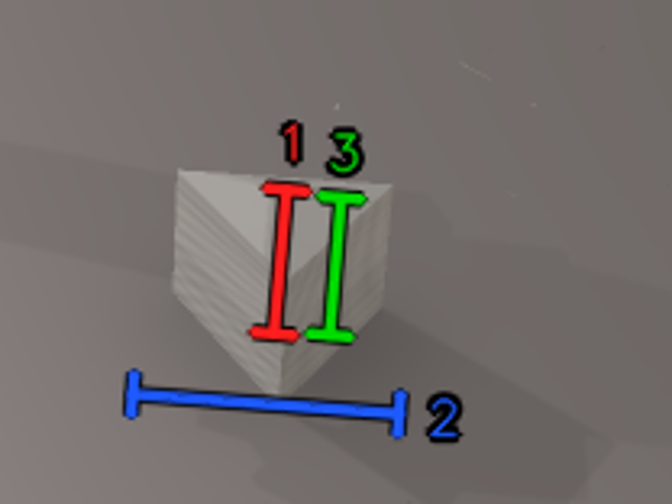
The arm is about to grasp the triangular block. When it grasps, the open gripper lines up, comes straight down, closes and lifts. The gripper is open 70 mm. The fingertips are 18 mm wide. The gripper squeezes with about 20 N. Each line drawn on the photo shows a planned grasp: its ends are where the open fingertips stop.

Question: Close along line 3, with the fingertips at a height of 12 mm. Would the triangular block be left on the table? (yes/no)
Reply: yes
